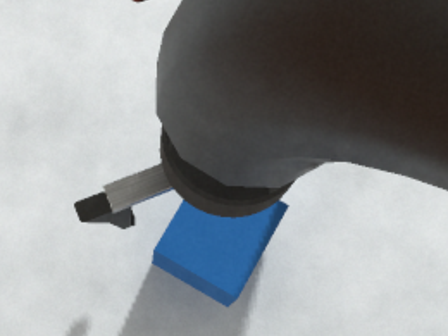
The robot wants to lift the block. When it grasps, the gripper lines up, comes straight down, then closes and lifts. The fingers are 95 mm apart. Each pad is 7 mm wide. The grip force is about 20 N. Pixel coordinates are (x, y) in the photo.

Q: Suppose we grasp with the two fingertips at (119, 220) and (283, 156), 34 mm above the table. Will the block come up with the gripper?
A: No.
